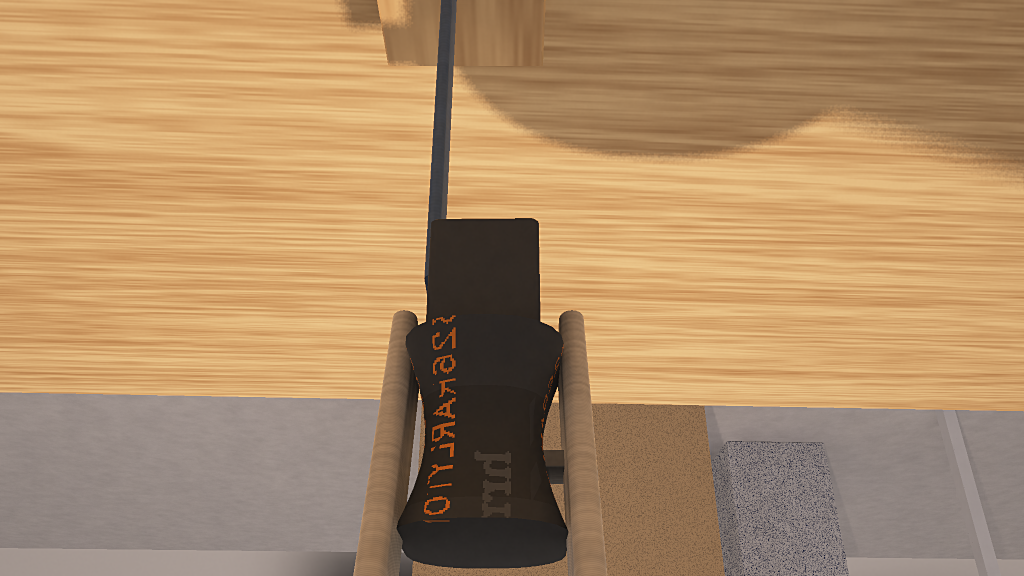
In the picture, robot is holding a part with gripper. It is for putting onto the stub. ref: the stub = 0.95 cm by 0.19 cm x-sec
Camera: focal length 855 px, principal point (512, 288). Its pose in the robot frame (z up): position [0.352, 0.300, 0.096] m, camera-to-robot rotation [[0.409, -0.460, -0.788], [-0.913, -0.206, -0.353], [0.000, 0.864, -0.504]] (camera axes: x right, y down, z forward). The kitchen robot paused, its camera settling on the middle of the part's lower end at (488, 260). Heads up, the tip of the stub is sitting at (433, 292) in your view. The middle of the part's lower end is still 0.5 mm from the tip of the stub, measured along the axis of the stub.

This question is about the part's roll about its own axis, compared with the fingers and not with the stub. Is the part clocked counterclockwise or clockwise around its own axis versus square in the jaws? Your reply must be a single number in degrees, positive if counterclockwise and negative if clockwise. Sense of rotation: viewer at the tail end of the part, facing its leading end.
0.9

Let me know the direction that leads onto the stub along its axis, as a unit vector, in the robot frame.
[0.00, 0.00, -1.00]

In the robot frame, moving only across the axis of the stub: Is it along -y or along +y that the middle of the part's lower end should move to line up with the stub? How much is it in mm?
3 mm +y

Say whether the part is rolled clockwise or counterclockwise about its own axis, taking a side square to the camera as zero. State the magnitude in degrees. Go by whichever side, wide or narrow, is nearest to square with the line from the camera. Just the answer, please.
2.7 degrees counterclockwise

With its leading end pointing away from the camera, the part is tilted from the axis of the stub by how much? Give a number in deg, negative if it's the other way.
-2.0

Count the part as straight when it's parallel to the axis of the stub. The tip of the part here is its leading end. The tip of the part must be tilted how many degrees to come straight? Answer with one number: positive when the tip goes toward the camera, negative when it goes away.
-2.0°

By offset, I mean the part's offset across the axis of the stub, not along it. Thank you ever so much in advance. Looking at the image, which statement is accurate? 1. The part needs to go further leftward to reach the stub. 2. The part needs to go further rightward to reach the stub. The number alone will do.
1

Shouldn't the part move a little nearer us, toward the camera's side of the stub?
No

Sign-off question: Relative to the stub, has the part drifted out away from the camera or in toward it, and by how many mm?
In toward the camera, 10 mm

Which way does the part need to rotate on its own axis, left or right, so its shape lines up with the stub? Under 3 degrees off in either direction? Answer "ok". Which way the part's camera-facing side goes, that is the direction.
ok

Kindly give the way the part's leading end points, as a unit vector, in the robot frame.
[0.03, 0.02, -1.00]
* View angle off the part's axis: 60.0 degrees
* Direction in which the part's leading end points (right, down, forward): [0.00, -0.88, 0.47]
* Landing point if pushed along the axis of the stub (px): (488, 257)
